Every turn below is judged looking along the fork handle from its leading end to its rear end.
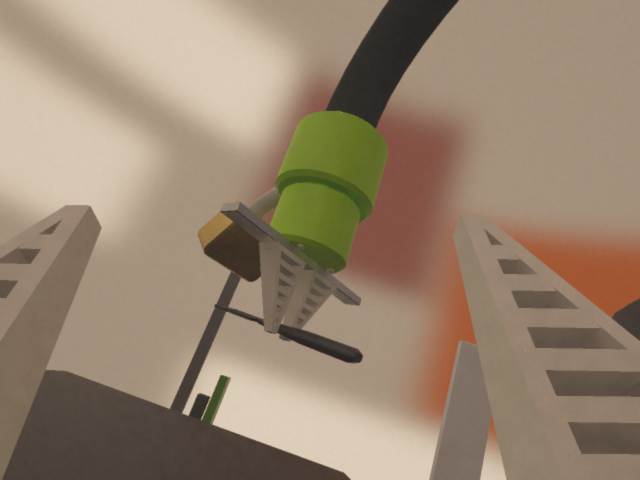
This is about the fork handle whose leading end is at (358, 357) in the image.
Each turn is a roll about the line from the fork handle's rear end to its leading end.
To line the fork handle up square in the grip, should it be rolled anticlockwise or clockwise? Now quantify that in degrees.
10.8 degrees clockwise

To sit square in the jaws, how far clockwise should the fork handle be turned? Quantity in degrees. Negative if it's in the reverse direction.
10.8
